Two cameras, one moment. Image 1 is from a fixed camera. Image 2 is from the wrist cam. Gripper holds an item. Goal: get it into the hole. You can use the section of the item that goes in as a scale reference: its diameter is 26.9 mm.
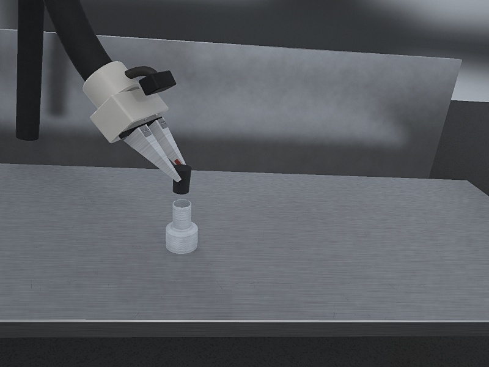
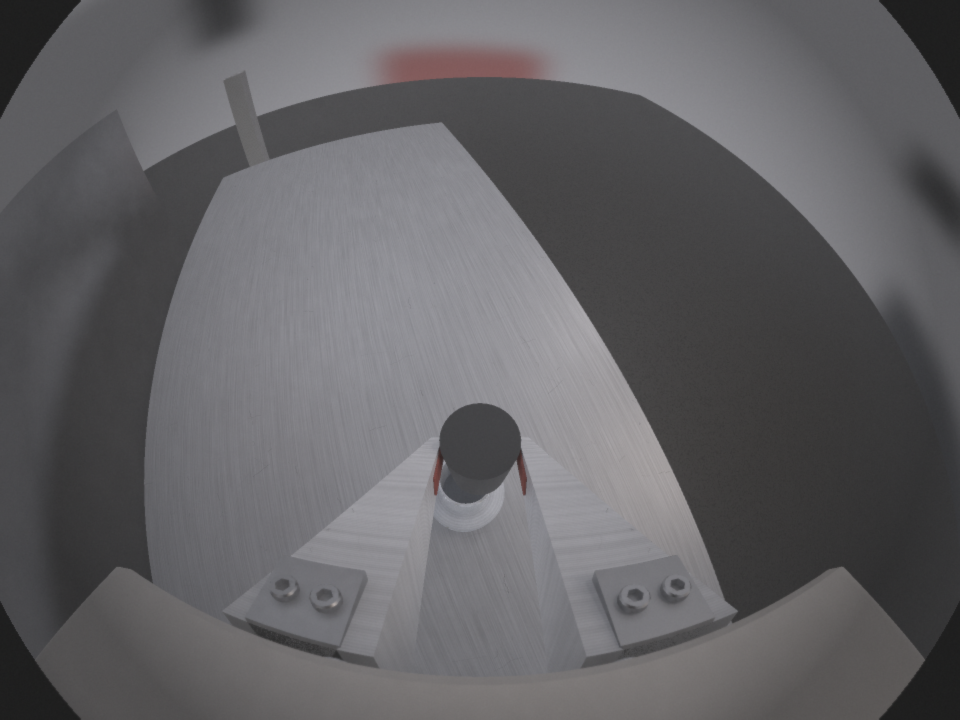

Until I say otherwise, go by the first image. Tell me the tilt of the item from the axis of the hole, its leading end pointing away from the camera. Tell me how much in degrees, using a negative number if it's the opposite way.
-2
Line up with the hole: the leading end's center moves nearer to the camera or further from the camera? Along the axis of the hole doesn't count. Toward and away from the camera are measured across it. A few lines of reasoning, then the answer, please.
Leading end at (180, 191), hole at (182, 203)
Gap along the axis ≈ 25.0 mm
Pushed straight in, it lands at (180, 205)
Its miss has a component of 1.5 px nearer to the camera
Scale that way ≈ 0.29 px/mm
Offset = 1.5 / 0.29 = 5.2 mm
Answer: Further
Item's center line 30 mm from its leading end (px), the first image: (181, 173)
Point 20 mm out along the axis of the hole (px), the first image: (182, 192)
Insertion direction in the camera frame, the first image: [-0.07, 0.91, 0.42]
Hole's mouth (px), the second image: (465, 478)
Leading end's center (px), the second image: (478, 468)
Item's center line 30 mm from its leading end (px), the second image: (479, 448)
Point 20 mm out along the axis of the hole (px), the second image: (466, 470)
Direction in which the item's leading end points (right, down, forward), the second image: [-0.01, 0.54, 0.84]
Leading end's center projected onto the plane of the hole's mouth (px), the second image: (476, 478)
